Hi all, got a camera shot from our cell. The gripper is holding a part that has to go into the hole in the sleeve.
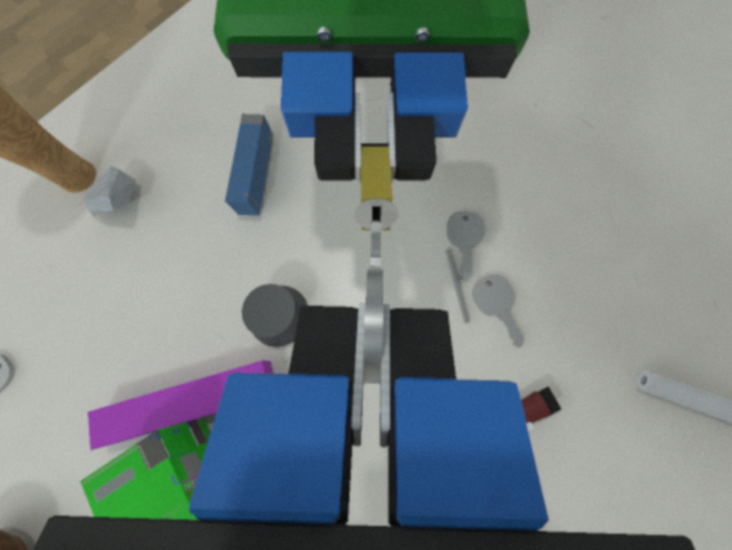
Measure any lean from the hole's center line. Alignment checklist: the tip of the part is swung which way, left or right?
right

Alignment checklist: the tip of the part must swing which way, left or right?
left

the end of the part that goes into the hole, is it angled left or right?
right

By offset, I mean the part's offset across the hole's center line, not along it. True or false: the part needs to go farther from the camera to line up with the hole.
True

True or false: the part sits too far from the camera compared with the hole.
False

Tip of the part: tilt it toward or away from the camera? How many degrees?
Toward, 6°

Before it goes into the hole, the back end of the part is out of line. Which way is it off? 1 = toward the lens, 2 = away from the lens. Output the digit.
1

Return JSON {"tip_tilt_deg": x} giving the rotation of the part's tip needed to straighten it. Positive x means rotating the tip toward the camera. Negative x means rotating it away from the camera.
{"tip_tilt_deg": 6}
